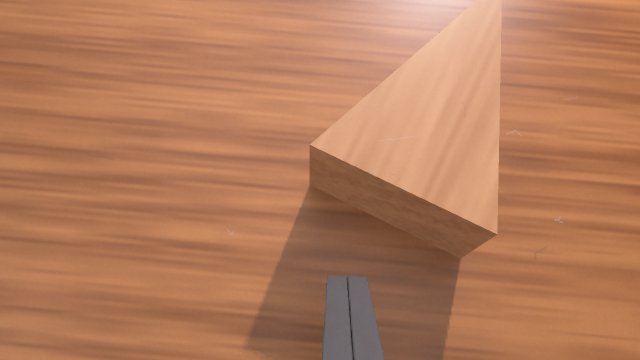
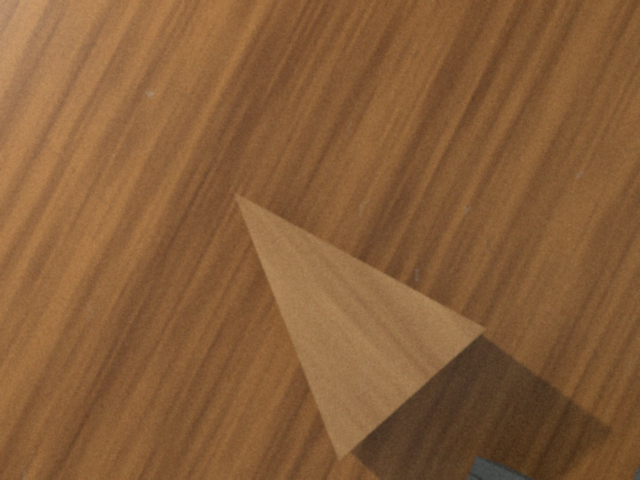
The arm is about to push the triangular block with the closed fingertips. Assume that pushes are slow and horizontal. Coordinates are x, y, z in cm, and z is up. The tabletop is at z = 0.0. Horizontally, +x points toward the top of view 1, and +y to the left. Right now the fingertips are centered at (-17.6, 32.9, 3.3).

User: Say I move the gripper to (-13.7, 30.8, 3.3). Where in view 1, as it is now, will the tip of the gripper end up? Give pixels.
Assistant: (411, 166)

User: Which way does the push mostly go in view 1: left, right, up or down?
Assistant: up

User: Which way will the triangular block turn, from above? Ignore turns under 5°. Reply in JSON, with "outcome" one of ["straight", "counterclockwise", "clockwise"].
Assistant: {"outcome": "straight"}

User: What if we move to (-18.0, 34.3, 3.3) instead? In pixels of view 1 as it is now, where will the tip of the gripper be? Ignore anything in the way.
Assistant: (295, 309)

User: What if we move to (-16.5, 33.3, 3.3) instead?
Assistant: (329, 257)

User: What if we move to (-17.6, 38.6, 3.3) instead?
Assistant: (142, 294)

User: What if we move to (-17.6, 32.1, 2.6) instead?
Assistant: (368, 297)

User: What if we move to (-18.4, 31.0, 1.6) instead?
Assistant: (404, 328)

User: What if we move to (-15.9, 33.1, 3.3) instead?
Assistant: (338, 238)

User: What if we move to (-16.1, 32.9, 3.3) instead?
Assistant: (345, 243)
